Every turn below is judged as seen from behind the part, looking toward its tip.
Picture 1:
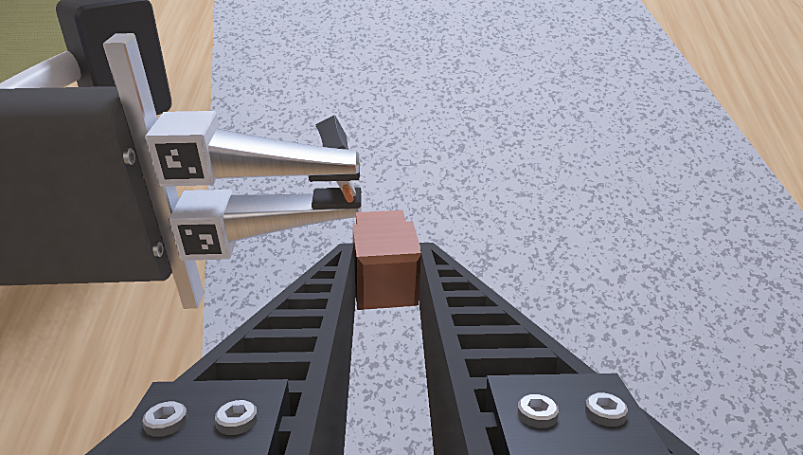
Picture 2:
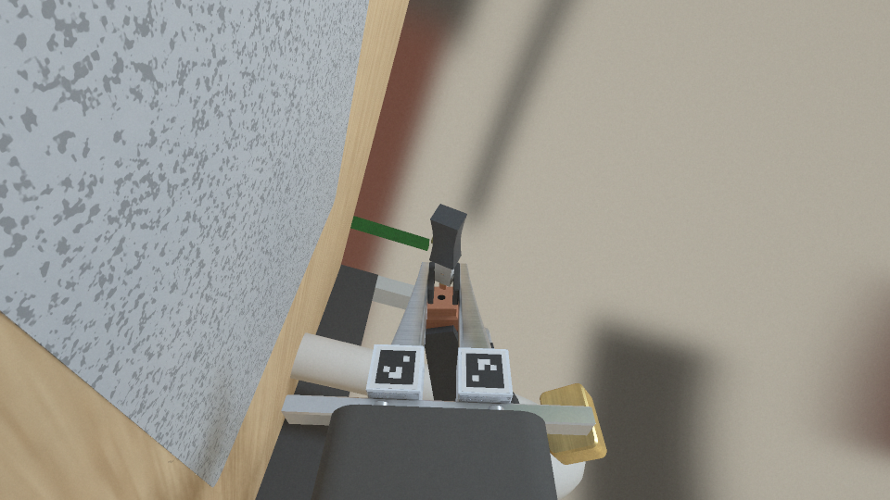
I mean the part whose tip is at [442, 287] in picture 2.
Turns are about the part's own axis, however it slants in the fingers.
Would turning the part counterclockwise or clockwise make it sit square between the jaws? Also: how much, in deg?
23.1° counterclockwise
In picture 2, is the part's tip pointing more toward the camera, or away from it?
Away
